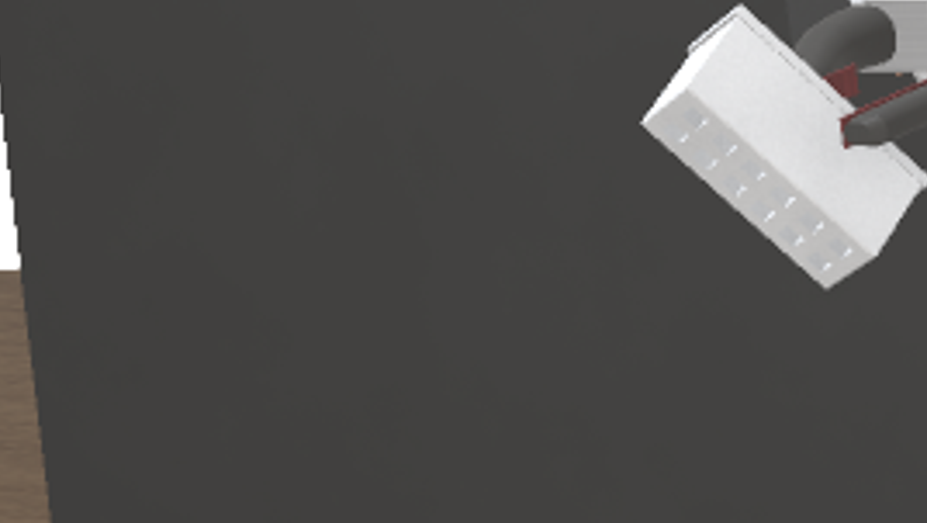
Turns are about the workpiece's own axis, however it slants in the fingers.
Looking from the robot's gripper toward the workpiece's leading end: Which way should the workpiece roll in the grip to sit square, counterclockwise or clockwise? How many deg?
counterclockwise, 31°
